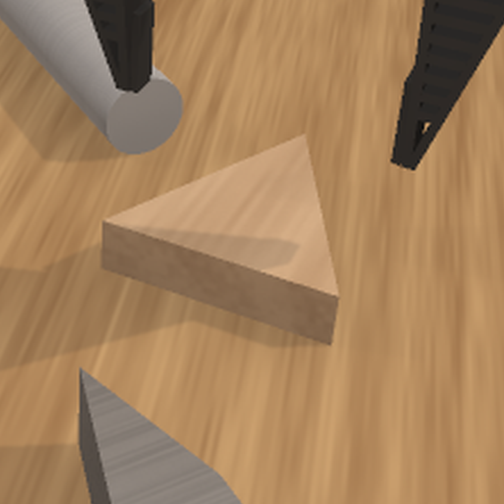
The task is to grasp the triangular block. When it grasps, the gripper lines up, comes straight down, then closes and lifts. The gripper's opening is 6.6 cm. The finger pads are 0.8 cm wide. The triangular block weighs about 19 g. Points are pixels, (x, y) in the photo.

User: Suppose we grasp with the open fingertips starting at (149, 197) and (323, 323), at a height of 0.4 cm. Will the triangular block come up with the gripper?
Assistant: No.
